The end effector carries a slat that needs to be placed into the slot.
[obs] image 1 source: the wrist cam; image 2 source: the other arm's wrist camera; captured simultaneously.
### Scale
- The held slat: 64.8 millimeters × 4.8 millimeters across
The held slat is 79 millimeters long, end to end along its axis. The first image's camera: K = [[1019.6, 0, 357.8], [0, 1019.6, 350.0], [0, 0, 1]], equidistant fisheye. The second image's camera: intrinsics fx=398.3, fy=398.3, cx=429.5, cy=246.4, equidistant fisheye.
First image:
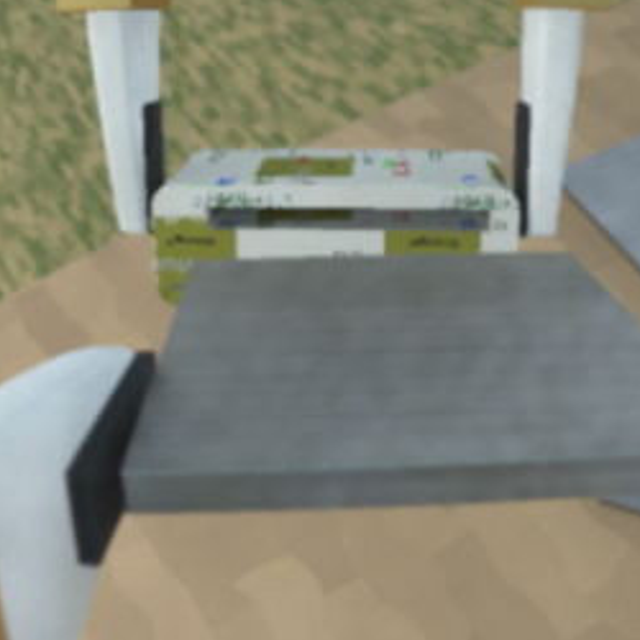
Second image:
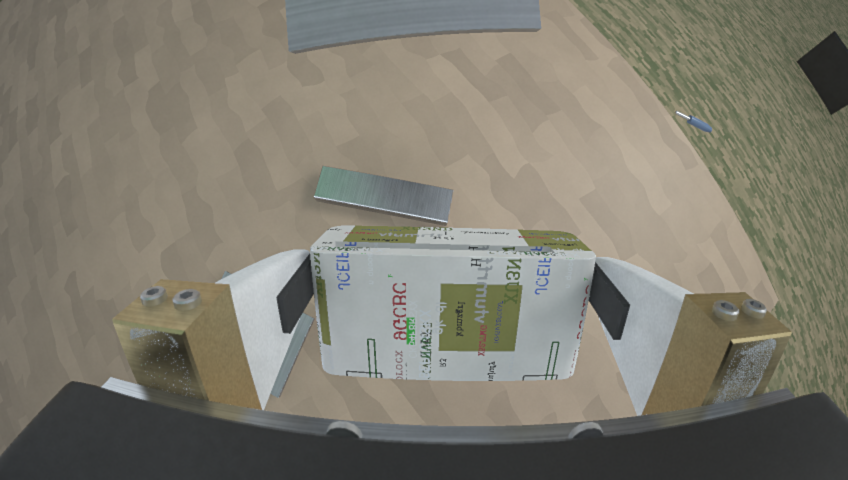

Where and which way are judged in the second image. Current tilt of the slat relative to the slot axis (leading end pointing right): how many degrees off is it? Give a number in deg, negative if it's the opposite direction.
6

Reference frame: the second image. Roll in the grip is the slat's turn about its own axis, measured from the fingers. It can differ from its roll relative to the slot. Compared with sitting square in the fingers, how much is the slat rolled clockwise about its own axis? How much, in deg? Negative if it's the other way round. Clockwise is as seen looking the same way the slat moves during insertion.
-1

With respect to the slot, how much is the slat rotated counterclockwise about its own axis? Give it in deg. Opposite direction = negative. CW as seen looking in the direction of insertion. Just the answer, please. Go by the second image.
1

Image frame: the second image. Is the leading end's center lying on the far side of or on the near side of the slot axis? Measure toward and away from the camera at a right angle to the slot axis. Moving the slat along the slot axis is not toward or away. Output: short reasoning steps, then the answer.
The second image: leading end at (413, 35), slot at (443, 246)
The first image: leading end at (384, 268), slot at (348, 218)
Let g be the gap along the axis, d the offset away from the second image's camera, and s the offset to the right in the second image
s ≈ -9.0 mm
In the second image it looks 53.2 mm out along the axis: 0.95 g + 0.3 d + 0.01 s = 53.2
In the first image it looks 7.2 mm out along the axis: 0.26 g + 0.95 d + 0.19 s = 7.2
Solving: g = 58.2 mm, d = -6.5 mm
=> Near side

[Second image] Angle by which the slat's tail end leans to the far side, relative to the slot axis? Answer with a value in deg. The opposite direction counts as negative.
-2

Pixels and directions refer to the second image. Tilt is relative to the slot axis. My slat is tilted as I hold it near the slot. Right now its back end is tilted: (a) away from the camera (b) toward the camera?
b
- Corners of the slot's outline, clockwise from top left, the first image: (206, 207), (492, 209), (491, 232), (207, 229)
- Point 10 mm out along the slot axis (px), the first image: (346, 230)
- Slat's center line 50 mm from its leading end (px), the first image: (418, 375)
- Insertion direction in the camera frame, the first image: [0.04, -0.38, 0.92]
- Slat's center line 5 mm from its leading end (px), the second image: (411, 17)
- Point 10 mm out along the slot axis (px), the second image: (444, 213)
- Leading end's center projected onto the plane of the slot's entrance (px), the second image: (411, 253)
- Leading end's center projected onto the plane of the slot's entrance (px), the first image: (387, 189)

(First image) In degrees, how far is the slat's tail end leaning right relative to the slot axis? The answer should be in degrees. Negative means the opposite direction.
5
